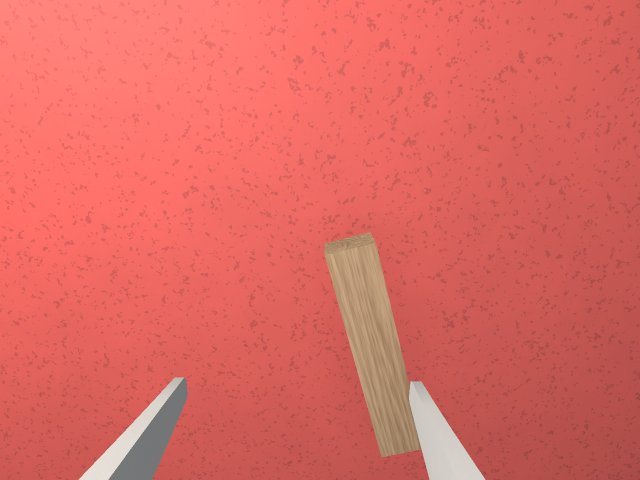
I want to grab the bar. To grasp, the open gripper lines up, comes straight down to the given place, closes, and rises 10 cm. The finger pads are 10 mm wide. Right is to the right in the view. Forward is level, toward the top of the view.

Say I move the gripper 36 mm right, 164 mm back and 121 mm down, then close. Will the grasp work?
No.
